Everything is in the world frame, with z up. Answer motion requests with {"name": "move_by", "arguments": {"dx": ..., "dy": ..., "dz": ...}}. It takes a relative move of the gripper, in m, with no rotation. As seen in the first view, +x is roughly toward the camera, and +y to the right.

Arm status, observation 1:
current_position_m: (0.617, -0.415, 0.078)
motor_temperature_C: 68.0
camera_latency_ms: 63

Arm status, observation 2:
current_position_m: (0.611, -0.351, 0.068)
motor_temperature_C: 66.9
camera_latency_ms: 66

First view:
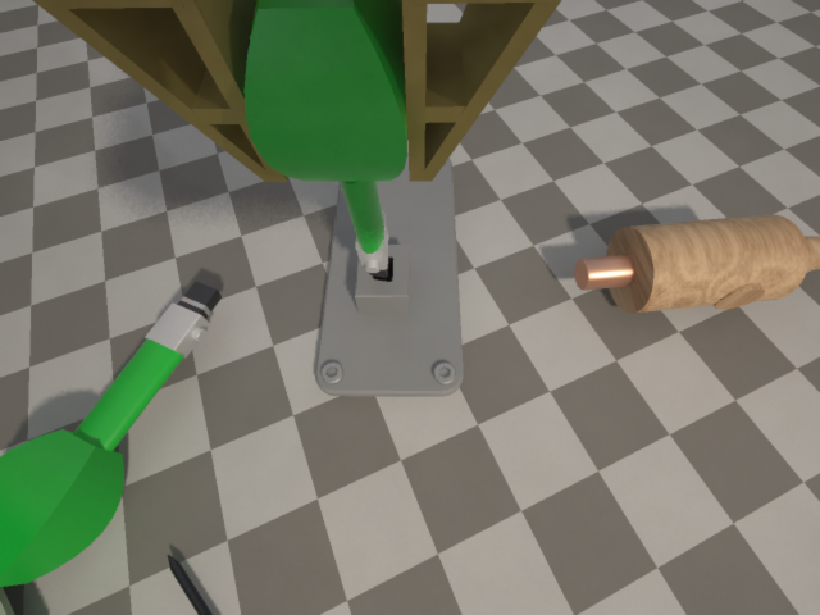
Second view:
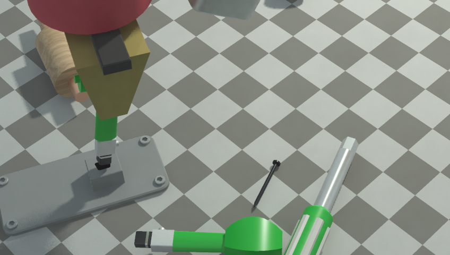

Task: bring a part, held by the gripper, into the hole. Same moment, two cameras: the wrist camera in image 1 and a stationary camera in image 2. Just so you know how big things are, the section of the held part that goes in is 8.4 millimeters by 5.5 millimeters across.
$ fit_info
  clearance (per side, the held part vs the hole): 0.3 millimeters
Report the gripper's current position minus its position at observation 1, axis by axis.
(-0.006, 0.064, -0.010)
